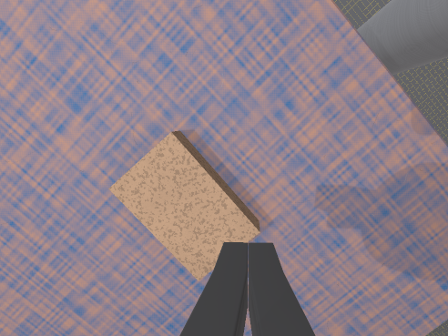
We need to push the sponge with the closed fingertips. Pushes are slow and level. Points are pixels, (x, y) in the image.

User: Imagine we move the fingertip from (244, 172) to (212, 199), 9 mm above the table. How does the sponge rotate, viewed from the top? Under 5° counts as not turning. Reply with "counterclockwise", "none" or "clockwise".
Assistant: clockwise
